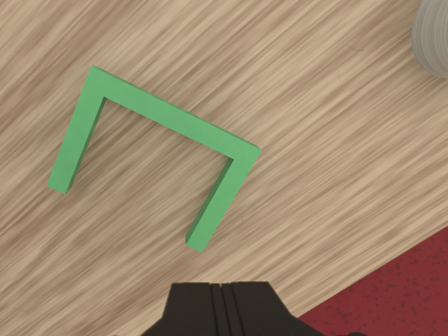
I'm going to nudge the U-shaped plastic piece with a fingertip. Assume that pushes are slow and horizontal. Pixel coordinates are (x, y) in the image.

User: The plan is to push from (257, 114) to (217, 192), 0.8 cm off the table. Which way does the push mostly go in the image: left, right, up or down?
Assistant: down

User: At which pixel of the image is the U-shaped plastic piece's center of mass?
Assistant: (160, 149)

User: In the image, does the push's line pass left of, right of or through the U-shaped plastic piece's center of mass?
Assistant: Right of it

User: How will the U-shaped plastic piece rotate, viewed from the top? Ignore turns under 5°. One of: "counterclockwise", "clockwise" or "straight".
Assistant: clockwise
